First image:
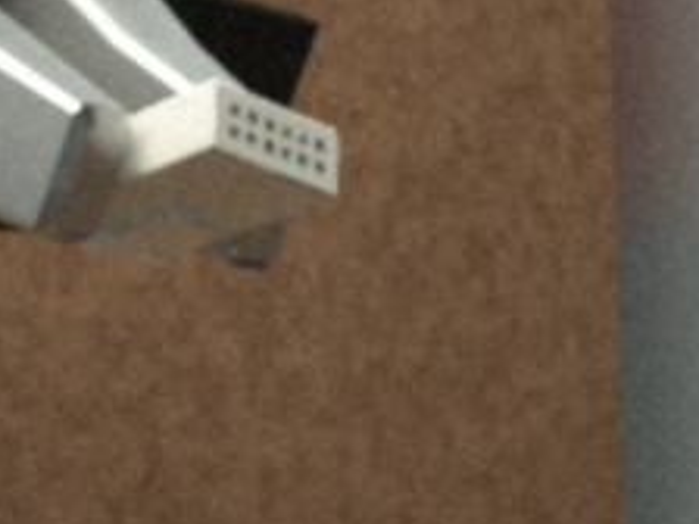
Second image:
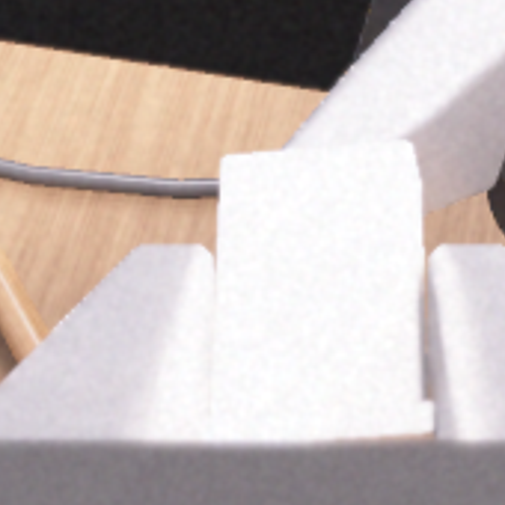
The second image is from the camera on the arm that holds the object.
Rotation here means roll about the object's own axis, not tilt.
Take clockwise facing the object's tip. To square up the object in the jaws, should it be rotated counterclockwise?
yes

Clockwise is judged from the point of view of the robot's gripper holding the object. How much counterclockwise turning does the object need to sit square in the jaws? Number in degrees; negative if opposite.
-9
